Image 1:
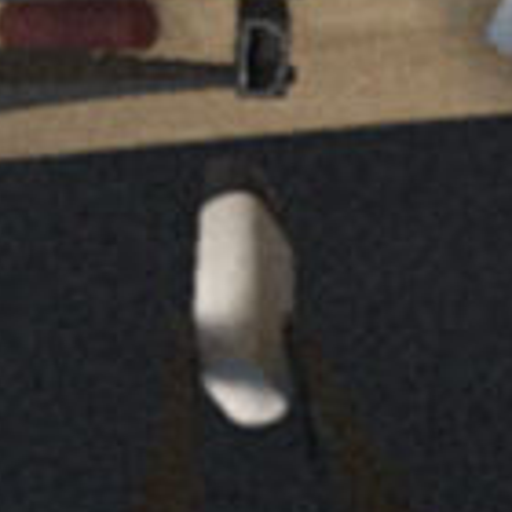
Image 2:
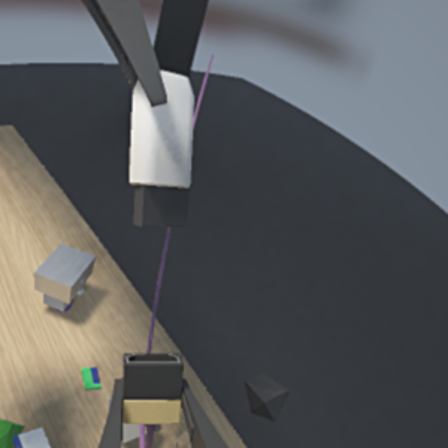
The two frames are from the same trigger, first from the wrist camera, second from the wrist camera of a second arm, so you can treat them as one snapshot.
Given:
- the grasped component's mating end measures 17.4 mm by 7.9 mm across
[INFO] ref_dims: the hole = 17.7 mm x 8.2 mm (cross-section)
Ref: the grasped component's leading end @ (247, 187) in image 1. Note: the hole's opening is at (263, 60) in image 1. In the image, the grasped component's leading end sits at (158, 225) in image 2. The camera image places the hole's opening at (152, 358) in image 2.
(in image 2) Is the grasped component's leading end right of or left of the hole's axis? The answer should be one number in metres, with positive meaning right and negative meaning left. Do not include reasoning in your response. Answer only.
0.0010
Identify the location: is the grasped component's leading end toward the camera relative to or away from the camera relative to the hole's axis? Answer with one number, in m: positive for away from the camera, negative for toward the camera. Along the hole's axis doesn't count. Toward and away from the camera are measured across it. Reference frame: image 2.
-0.0056
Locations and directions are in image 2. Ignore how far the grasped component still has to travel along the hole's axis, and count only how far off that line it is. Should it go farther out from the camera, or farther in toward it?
Farther out from the camera, 5.6 mm.
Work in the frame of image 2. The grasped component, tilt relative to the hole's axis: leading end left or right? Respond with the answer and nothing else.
Left
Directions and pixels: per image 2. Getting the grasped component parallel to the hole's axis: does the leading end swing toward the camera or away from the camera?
Toward
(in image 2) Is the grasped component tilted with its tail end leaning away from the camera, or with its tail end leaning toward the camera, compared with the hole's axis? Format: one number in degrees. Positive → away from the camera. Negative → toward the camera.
-2
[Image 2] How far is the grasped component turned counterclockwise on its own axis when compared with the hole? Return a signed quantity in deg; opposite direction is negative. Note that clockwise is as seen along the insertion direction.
30
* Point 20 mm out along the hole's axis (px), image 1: (268, 108)
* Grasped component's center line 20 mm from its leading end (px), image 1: (246, 261)
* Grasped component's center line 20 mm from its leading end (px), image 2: (161, 163)
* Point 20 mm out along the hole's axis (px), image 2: (153, 303)
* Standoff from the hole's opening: 0.0470 m
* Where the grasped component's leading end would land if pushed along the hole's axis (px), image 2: (155, 363)
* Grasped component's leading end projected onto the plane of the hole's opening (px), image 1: (238, 62)
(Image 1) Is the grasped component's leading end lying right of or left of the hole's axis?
Left
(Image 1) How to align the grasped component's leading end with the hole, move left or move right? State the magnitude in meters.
Right, 0.0056 m
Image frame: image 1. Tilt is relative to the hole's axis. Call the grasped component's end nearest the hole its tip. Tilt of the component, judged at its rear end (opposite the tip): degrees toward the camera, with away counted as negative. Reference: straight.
-2°
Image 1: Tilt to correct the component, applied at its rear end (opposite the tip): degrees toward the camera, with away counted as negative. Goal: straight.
2°
